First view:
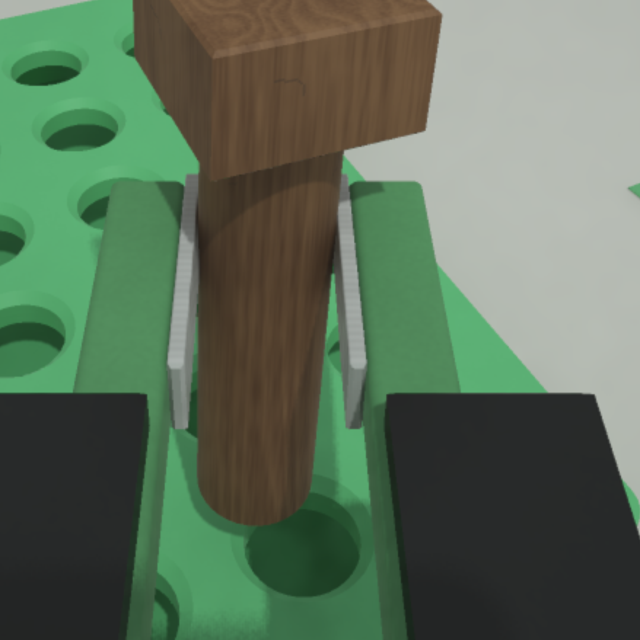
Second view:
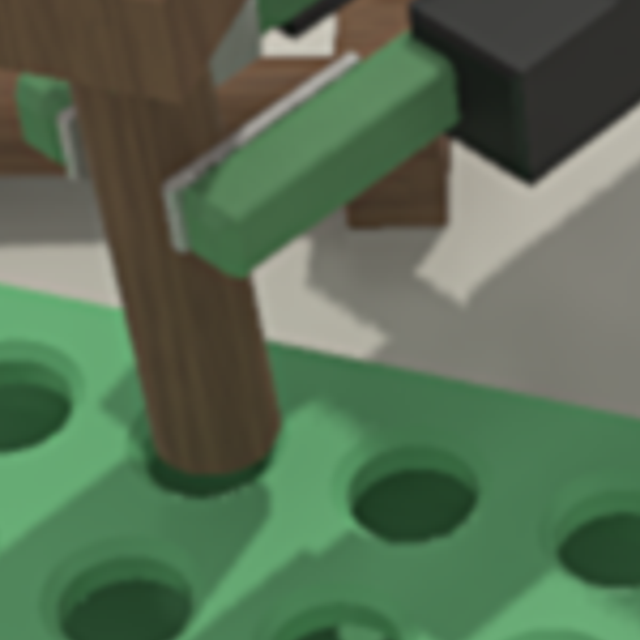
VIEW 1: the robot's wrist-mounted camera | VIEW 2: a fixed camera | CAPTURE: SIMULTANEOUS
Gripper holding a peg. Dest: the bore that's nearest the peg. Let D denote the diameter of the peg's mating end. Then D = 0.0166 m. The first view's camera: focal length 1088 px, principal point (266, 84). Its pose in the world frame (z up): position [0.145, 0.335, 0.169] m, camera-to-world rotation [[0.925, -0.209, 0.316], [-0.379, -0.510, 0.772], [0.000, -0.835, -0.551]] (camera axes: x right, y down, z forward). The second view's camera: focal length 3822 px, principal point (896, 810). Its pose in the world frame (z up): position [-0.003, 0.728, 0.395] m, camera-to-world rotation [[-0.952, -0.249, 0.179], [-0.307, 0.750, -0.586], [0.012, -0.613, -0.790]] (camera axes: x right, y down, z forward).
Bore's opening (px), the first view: (302, 534)
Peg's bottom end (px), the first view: (254, 475)
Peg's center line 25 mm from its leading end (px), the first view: (260, 354)
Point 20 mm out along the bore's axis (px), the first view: (305, 445)
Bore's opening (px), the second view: (206, 439)
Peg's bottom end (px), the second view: (217, 428)
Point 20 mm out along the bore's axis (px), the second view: (186, 332)
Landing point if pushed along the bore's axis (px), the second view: (226, 478)
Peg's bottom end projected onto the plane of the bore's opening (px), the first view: (255, 515)
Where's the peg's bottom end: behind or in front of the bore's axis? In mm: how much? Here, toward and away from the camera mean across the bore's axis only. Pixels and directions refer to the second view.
7.5 mm in front
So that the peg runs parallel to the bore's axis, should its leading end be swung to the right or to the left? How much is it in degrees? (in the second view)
1.3° left
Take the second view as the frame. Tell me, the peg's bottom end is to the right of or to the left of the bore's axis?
Right
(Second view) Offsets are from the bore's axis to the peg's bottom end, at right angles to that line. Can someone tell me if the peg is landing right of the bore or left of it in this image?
It's landing right of it.
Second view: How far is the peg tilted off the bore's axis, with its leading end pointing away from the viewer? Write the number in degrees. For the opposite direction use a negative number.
-1.8
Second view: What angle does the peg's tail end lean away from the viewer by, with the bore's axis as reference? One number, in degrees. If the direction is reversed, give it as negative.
1.8
